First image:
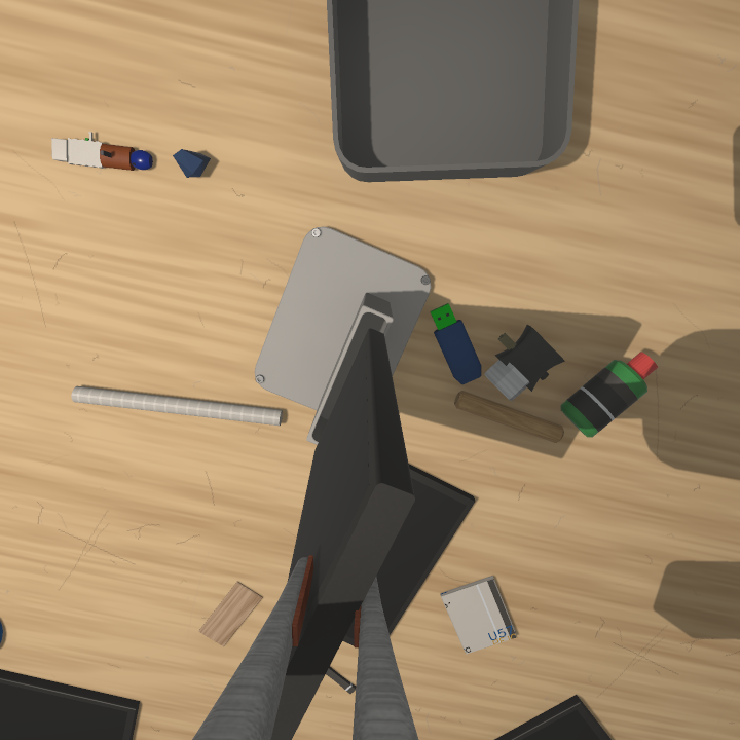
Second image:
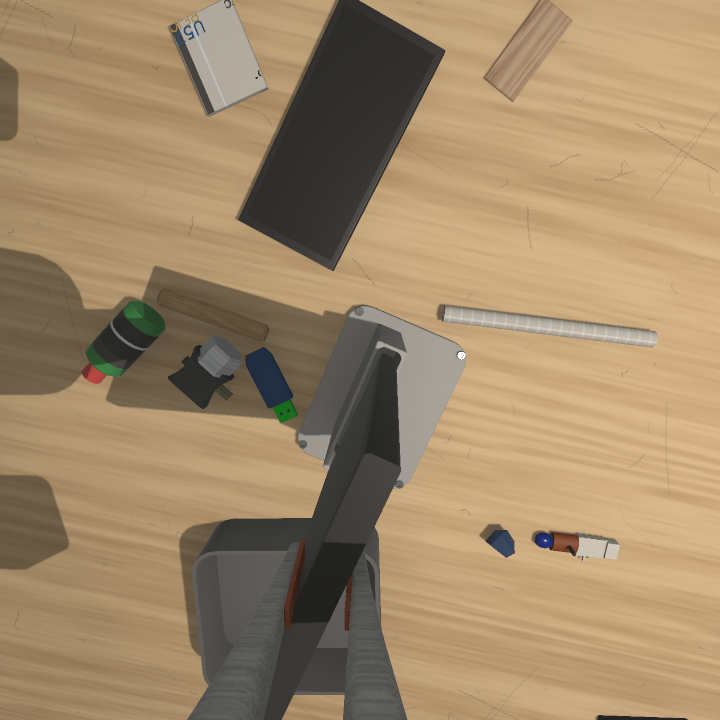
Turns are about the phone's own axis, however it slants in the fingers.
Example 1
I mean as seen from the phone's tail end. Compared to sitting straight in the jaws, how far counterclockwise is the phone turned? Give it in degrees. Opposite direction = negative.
-24
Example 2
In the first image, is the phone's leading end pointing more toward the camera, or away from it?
away
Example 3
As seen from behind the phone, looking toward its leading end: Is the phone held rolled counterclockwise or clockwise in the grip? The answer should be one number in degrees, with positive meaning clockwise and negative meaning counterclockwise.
24
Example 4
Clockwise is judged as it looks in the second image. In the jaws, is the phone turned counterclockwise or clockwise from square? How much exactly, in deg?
24 deg clockwise
